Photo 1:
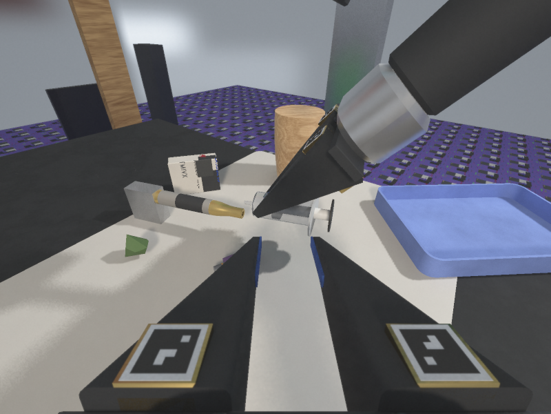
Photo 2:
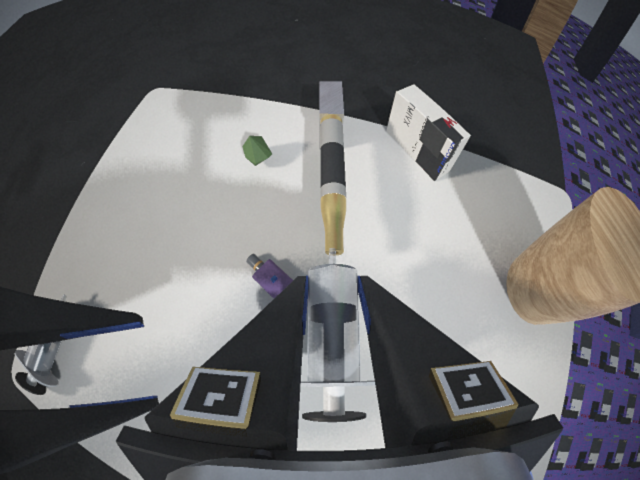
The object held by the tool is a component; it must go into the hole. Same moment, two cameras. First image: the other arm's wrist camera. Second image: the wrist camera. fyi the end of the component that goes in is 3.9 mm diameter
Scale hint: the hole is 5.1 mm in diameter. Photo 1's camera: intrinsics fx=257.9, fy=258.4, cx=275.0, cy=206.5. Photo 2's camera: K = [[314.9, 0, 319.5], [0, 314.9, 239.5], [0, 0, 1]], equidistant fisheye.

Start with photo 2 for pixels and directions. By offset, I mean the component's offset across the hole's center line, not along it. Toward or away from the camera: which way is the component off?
Toward the camera
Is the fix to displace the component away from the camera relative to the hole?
Yes
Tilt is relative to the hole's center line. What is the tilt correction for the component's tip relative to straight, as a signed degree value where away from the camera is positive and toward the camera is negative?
-2°
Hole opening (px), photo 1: (242, 213)
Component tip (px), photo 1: (244, 202)
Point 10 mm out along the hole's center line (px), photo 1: (252, 215)
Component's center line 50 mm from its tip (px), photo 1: (296, 210)
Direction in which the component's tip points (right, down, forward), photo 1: [-0.96, -0.15, 0.26]
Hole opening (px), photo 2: (334, 252)
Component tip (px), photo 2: (332, 248)
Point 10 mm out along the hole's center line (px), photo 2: (334, 270)
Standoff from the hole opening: 3.4 mm
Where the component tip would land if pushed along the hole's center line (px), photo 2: (332, 242)
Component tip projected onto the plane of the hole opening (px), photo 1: (241, 201)
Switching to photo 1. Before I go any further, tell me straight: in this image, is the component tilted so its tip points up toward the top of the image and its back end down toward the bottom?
No
